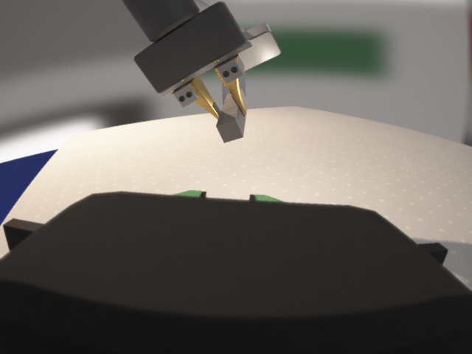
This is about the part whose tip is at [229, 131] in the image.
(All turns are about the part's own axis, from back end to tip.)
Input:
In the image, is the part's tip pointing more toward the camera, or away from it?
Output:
Toward
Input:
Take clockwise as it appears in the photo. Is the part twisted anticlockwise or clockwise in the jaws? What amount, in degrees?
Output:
8° clockwise
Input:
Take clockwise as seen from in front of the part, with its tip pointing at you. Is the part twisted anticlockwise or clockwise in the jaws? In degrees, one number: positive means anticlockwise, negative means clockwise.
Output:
-8
